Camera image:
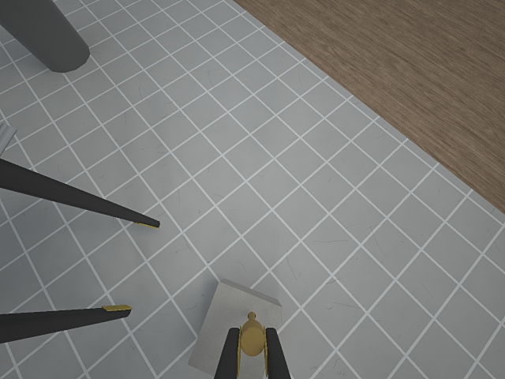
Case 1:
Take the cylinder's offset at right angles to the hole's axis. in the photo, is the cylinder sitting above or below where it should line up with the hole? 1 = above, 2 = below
1
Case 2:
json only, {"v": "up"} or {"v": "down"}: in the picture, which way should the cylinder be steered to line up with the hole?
{"v": "down"}
